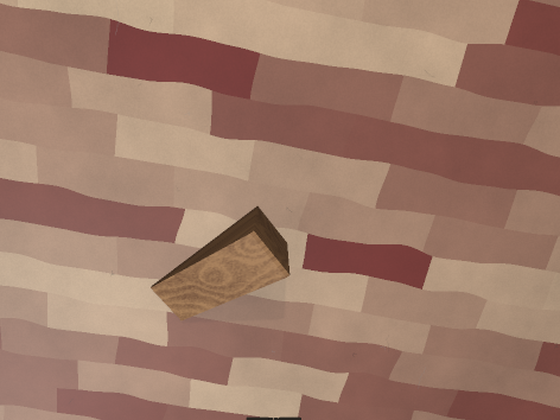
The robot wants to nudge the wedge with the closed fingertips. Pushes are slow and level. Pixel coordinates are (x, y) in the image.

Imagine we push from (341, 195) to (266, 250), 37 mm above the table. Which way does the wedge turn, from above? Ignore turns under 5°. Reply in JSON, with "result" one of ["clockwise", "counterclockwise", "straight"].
{"result": "straight"}
